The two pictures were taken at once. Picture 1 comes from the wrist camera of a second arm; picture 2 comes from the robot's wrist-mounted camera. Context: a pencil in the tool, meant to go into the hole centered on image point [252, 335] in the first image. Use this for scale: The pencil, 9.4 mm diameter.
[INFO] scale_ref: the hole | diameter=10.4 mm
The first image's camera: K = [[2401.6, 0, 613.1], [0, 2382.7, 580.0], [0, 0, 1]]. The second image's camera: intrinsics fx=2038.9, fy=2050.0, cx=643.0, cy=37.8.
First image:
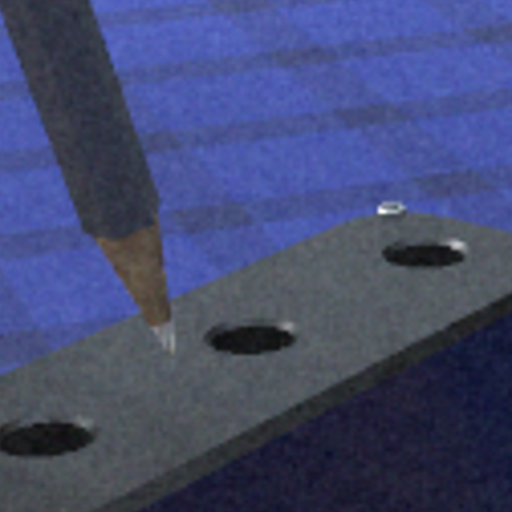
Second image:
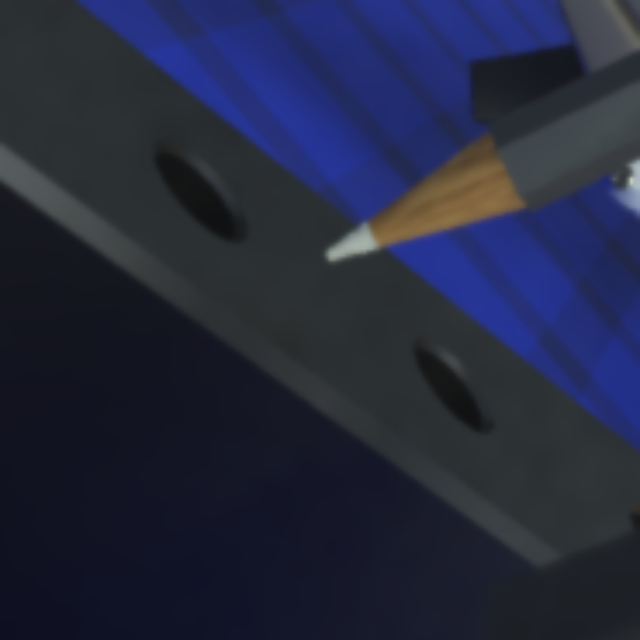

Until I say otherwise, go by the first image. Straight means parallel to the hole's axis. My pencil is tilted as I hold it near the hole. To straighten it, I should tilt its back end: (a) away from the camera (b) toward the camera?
a
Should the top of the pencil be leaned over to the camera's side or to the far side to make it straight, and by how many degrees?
To the far side, 12 degrees.
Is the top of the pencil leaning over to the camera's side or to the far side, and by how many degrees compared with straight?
To the camera's side, 12 degrees.
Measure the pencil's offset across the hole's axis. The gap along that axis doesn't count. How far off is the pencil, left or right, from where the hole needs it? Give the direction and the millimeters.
9.7 mm left
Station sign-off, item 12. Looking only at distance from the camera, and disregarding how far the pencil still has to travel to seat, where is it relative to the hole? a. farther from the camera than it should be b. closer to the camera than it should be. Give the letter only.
b
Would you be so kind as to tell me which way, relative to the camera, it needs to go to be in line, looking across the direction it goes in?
Away from the camera
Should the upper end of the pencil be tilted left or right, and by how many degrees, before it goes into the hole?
Right, 12 degrees
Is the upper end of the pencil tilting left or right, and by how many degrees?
Left, 12 degrees
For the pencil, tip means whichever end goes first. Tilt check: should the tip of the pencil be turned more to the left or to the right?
left
